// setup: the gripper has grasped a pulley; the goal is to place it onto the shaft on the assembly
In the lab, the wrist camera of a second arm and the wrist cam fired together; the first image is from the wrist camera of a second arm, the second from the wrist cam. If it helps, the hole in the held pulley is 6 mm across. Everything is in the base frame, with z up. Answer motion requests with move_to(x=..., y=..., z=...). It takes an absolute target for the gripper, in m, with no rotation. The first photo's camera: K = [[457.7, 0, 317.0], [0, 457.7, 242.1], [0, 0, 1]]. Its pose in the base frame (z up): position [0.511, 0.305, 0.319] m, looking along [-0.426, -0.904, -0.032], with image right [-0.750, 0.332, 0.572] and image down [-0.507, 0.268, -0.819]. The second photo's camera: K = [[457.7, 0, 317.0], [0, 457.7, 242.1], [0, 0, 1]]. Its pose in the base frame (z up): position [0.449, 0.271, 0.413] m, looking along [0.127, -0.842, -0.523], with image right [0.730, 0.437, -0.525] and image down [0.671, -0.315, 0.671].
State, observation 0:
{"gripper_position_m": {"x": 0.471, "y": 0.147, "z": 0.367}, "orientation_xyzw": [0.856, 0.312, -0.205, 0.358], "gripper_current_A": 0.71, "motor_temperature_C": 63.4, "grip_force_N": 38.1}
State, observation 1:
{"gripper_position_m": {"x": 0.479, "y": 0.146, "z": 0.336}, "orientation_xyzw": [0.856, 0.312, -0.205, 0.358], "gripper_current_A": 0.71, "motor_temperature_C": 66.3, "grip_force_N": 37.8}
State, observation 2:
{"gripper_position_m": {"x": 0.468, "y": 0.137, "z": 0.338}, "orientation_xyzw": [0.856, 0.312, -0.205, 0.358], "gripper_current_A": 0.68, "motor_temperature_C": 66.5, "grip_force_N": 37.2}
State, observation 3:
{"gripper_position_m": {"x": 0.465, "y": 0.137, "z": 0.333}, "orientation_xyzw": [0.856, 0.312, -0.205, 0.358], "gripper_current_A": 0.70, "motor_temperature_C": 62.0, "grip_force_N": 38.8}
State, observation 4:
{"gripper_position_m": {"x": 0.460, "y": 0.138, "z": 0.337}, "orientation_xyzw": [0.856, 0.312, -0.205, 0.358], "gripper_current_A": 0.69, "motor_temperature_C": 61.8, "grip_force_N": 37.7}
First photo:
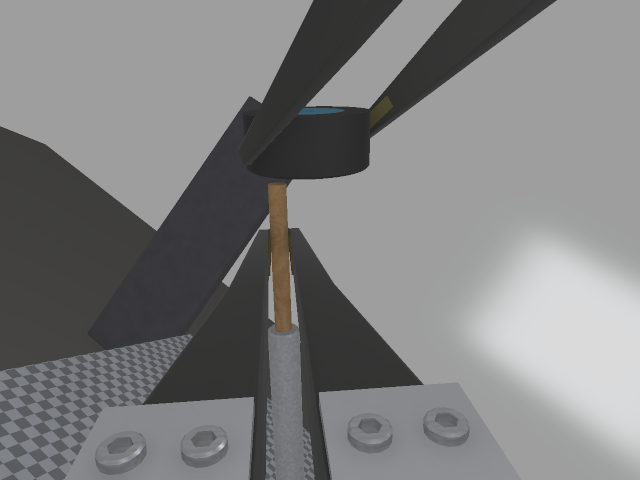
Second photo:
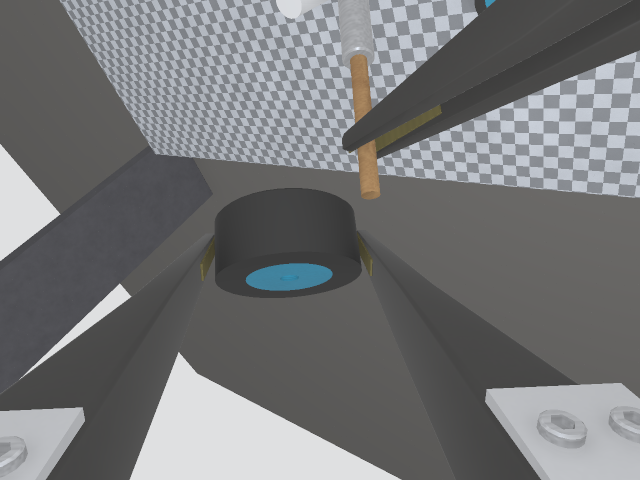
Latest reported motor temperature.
61.8 C

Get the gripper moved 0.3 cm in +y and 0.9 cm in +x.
move_to(x=0.469, y=0.141, z=0.337)
